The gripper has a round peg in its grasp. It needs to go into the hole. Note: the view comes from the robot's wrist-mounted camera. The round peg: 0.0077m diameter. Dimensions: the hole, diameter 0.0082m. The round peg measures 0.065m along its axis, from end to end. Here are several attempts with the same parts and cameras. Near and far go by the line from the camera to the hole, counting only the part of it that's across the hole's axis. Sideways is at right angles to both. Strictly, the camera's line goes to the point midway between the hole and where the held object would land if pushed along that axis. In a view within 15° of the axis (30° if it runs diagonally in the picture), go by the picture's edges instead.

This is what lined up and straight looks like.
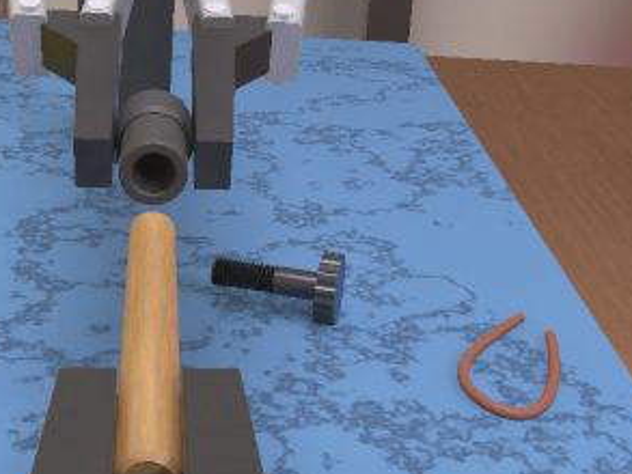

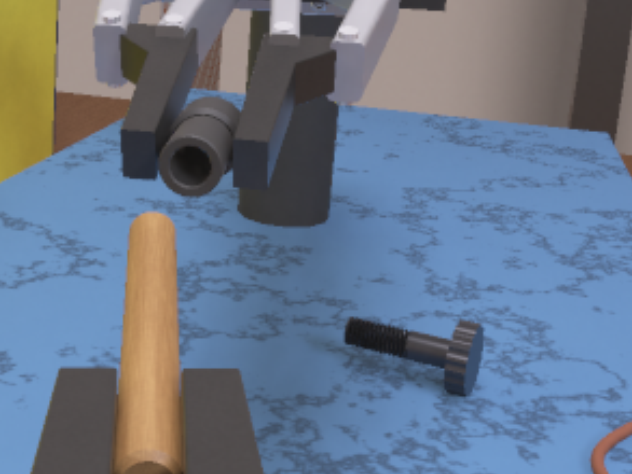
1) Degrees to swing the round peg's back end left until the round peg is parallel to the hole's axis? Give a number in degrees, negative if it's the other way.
12
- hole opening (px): (190, 166)

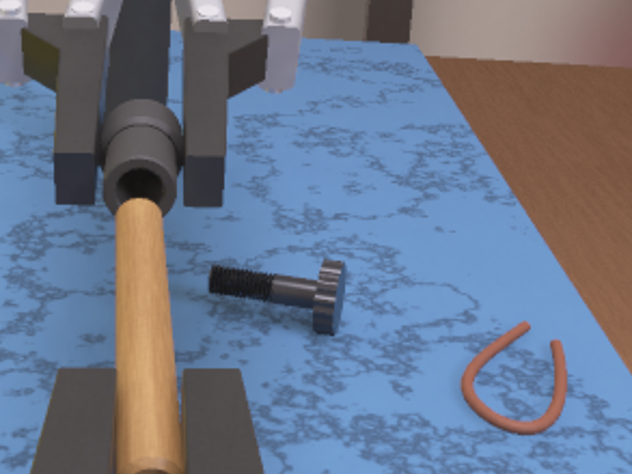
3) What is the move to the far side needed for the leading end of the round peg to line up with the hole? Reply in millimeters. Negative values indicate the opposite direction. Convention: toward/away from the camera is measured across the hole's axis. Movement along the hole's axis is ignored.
0
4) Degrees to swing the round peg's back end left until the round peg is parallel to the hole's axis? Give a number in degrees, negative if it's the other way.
2
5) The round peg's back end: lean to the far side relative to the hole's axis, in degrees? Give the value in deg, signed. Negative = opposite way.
3
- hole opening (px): (139, 191)

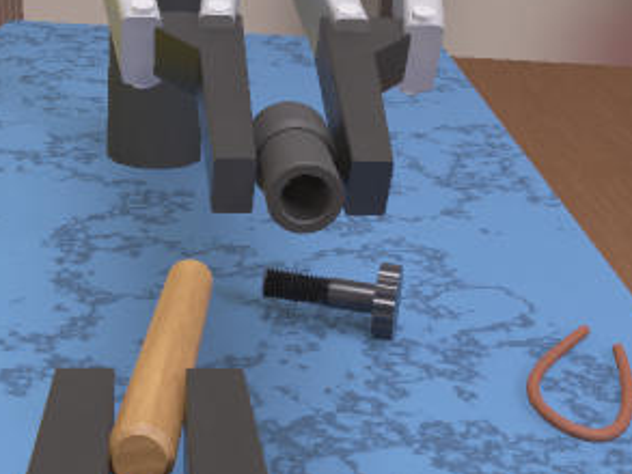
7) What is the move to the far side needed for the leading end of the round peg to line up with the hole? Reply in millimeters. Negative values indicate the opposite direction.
-11
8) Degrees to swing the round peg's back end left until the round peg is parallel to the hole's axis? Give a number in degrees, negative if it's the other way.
-4
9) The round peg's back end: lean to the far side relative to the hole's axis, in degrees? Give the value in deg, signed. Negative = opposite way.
-11
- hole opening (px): (305, 198)

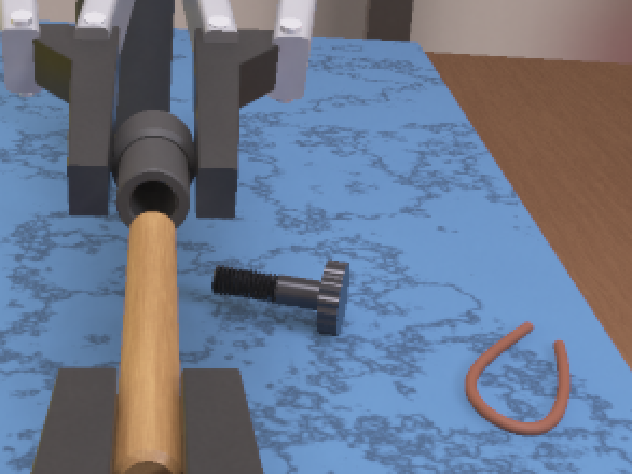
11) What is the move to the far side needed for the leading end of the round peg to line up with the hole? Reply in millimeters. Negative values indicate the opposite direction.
0
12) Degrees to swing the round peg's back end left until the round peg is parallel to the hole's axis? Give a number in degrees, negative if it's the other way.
0
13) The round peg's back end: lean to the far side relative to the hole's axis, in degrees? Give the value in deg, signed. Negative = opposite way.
0
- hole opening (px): (152, 203)

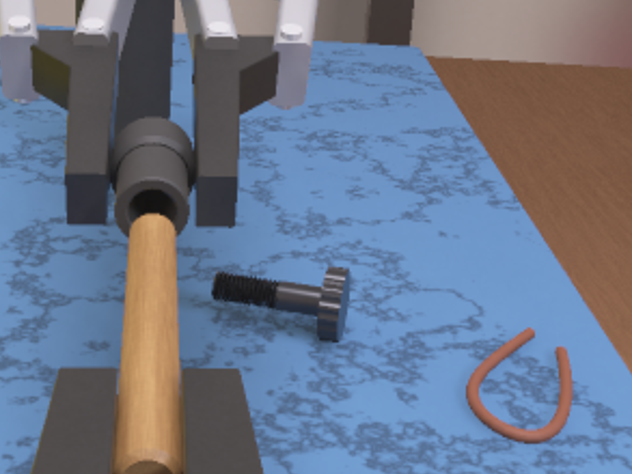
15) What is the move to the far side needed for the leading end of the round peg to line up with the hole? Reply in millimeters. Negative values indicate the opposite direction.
0
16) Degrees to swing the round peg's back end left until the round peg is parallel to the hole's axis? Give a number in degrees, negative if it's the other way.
0
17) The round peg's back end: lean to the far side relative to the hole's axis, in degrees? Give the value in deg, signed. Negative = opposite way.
0
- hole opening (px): (151, 212)

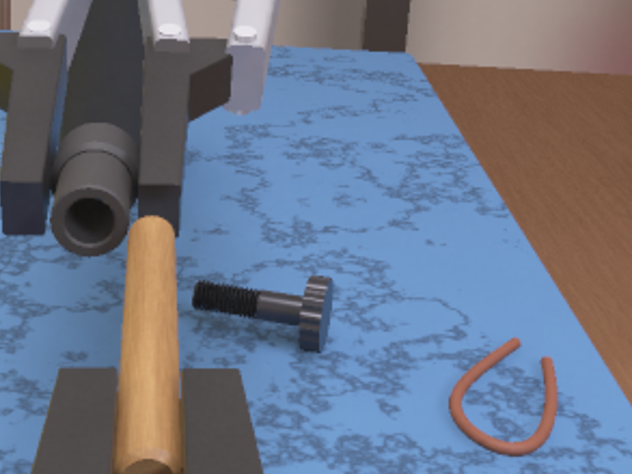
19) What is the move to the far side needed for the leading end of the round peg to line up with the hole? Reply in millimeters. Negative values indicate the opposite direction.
-1
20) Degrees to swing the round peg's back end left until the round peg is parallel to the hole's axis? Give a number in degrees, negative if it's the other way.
0
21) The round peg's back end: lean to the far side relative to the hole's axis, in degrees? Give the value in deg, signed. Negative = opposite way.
-1
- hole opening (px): (89, 222)

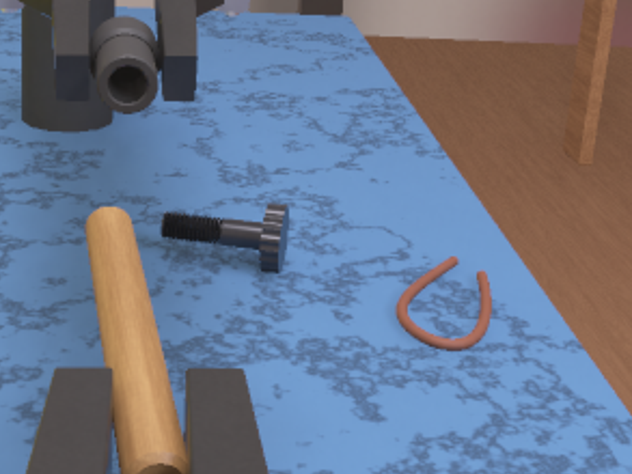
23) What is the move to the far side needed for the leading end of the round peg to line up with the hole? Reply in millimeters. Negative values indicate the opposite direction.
-6
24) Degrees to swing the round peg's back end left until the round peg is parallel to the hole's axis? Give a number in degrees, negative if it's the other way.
4
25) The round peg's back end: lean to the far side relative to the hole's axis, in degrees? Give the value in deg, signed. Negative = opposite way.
1
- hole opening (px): (127, 85)
